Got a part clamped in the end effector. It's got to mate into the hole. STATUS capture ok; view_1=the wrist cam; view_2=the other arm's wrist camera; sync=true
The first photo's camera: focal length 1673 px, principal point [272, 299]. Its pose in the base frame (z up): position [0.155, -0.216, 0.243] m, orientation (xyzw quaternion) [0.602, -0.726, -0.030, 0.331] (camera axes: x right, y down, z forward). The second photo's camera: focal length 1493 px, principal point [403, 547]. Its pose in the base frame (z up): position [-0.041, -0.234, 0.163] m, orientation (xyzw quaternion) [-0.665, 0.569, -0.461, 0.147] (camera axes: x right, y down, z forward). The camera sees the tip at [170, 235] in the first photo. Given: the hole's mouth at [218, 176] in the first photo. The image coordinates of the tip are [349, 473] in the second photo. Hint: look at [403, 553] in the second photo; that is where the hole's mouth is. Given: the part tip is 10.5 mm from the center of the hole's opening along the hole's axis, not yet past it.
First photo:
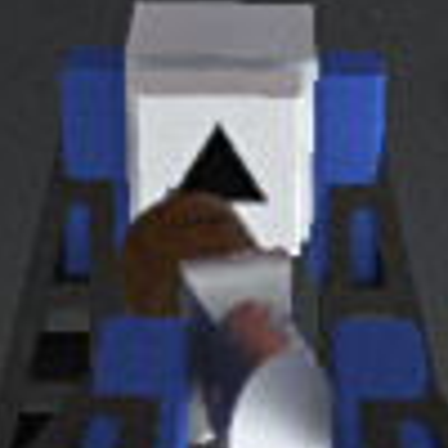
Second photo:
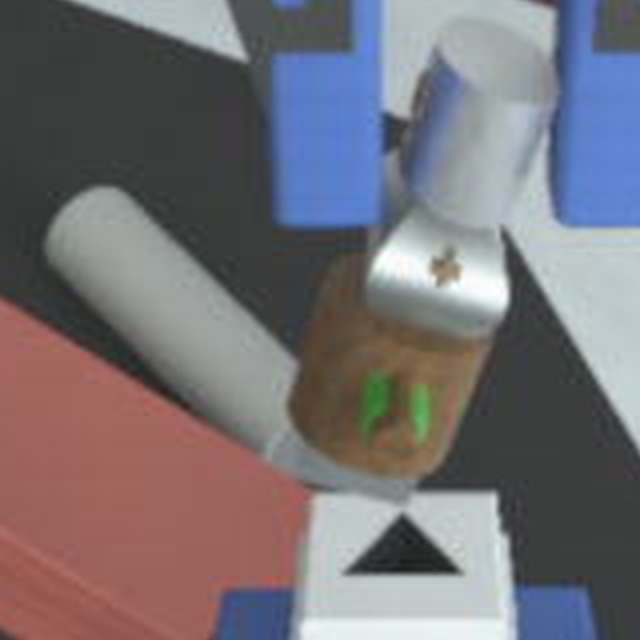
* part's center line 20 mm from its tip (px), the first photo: [222, 326]
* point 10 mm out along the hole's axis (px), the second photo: [403, 466]
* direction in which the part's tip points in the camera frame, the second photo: [-0.31, 0.76, 0.58]
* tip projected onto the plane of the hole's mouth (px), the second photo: [351, 565]
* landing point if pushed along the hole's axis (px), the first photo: [175, 191]
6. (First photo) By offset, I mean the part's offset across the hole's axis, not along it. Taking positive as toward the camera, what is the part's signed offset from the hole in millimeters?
-2.3 mm
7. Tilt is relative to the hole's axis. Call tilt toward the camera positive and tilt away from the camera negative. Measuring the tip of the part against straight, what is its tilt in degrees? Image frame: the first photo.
-2°
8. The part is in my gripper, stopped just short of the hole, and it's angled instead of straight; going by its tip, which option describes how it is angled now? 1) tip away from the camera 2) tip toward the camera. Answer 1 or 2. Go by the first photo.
1
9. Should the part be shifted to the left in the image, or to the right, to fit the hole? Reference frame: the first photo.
It should be shifted to the right.
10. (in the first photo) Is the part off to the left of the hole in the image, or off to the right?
It's off to the left.
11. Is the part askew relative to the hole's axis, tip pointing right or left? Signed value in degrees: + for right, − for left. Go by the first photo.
-18
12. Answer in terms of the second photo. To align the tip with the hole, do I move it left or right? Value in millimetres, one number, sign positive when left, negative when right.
-4.9
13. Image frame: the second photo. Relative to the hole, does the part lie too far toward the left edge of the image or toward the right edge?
It lies too far toward the left edge.
